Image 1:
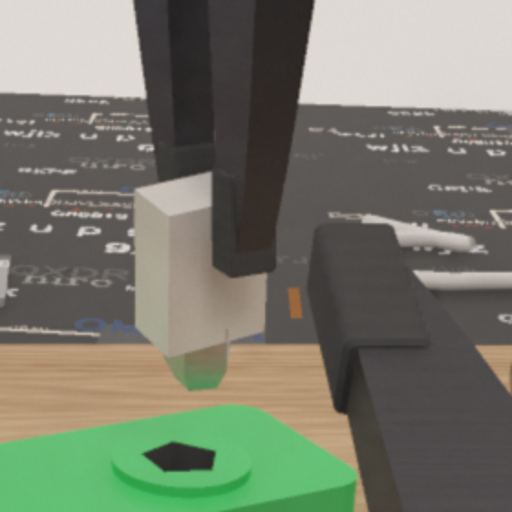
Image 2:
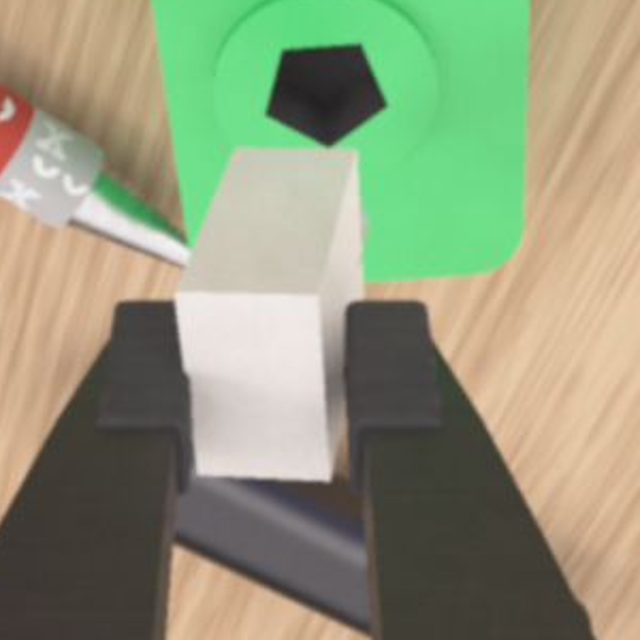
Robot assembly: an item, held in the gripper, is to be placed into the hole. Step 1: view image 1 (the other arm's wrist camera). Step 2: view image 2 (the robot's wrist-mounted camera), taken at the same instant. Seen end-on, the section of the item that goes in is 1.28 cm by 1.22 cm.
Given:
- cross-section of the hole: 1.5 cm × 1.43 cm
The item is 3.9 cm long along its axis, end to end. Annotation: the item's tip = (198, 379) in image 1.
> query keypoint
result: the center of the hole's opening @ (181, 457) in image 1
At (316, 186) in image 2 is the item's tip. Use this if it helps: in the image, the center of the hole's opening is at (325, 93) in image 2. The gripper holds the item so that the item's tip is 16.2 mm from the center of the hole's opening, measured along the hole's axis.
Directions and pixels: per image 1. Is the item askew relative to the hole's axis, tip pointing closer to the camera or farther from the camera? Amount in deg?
11.2 degrees farther
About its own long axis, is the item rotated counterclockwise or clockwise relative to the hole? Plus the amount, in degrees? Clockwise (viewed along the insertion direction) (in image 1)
0.2 degrees clockwise
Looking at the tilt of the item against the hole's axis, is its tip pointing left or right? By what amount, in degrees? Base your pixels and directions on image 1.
1.4 degrees right
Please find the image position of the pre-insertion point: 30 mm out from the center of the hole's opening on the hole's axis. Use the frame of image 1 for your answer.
(187, 308)
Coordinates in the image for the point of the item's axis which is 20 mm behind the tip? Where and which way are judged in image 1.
(200, 286)
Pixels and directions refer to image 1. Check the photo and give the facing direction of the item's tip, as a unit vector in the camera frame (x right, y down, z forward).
[0.03, 0.90, 0.44]
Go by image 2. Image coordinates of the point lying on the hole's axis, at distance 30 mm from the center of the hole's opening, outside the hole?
(332, 243)
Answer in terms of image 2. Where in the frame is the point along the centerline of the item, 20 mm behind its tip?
(288, 278)
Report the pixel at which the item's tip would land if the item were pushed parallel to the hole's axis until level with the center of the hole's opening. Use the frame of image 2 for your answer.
(313, 109)
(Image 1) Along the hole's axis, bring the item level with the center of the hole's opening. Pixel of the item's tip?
(195, 458)
